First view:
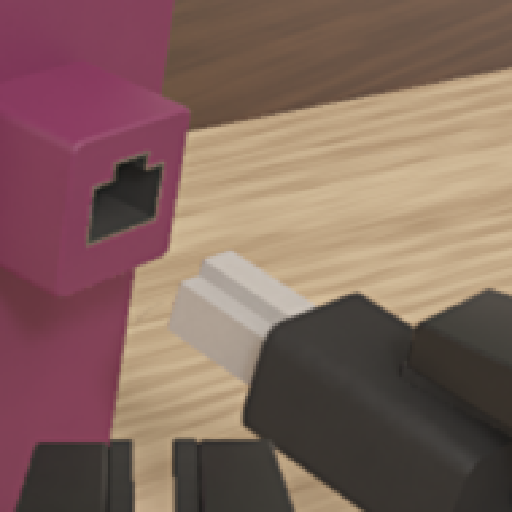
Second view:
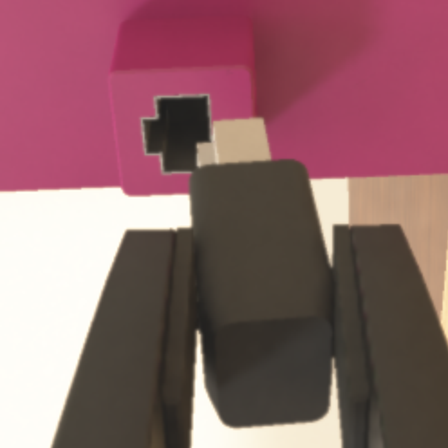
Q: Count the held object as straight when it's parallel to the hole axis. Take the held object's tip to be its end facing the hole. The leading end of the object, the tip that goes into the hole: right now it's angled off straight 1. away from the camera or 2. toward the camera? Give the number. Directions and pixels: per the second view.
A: 2

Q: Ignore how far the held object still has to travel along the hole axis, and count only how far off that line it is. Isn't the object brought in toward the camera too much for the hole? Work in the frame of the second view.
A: Yes

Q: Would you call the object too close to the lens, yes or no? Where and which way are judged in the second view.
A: Yes

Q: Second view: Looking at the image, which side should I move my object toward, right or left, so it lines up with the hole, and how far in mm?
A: Left, 7.6 mm

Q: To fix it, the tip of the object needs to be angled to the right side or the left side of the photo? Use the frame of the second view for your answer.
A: It needs to be angled to the right side.

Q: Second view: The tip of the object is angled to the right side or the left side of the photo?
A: It is angled to the left side.
